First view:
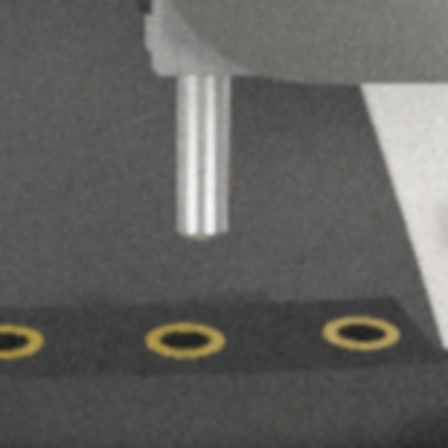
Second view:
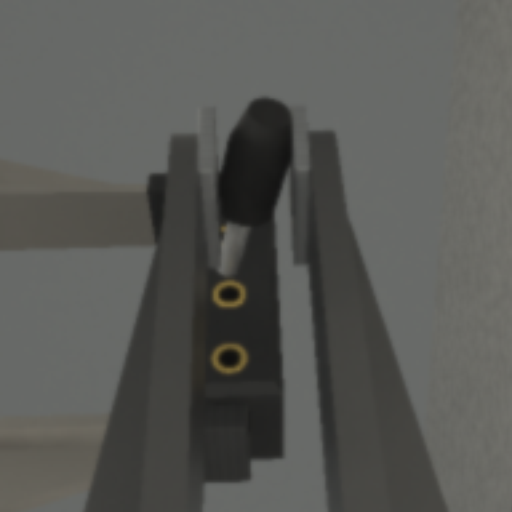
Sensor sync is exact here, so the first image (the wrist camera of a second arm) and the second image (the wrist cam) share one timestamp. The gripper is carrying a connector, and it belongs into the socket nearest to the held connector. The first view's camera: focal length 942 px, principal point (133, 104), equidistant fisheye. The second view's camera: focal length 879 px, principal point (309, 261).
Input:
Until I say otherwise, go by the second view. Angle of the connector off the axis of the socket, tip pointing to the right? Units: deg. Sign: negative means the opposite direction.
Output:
-12
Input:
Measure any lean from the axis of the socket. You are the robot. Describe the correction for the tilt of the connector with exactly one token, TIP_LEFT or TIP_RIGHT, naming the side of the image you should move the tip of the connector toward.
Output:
TIP_RIGHT
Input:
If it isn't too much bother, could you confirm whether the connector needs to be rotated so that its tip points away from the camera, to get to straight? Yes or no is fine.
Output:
No
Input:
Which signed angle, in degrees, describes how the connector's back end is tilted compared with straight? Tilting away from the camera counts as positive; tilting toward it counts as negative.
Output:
-2°
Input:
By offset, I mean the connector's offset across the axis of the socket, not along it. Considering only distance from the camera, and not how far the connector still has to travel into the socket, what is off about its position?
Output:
It is too close to the camera
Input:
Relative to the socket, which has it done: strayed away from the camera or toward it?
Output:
toward
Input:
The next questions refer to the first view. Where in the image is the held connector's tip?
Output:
(201, 237)
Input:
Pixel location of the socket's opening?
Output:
(185, 340)
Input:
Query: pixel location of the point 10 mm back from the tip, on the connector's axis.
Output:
(202, 110)
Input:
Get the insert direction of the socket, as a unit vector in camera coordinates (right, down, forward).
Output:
[0.01, 0.99, 0.17]
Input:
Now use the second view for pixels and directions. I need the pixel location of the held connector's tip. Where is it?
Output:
(226, 269)
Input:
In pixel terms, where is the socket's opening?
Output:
(229, 294)
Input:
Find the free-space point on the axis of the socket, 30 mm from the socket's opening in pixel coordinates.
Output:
(221, 182)
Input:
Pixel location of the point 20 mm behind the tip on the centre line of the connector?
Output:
(247, 195)
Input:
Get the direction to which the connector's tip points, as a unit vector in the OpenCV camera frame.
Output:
[-0.24, 0.63, 0.74]
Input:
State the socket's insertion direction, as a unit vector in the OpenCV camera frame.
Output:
[-0.02, 0.65, 0.76]
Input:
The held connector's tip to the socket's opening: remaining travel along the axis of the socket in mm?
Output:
8.9 mm
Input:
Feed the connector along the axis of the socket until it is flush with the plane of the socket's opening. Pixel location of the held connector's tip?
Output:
(228, 299)
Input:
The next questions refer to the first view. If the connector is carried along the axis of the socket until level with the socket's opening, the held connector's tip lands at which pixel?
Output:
(200, 340)
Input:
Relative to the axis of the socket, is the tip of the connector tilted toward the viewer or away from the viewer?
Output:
toward
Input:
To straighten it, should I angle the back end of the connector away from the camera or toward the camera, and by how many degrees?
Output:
Toward the camera, 12 degrees
